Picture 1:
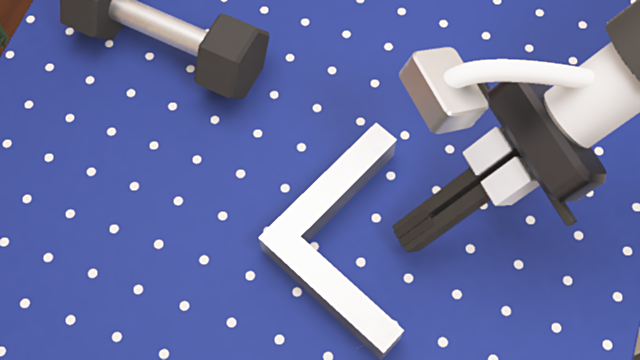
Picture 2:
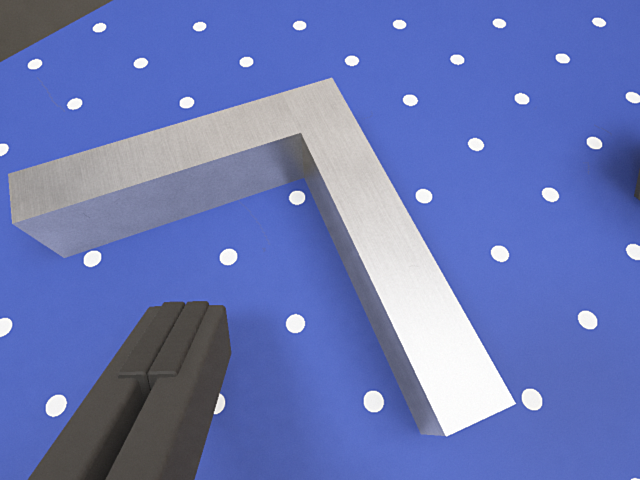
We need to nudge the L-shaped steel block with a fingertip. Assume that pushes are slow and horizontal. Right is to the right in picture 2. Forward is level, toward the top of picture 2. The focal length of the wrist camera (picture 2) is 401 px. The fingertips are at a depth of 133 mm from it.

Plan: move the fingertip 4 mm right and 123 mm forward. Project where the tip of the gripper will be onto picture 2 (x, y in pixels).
(237, 64)

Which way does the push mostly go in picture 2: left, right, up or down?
up

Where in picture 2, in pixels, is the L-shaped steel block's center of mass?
(280, 210)

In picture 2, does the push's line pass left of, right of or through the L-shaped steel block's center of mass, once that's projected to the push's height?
Left of it

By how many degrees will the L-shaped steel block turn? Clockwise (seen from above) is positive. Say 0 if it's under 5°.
28
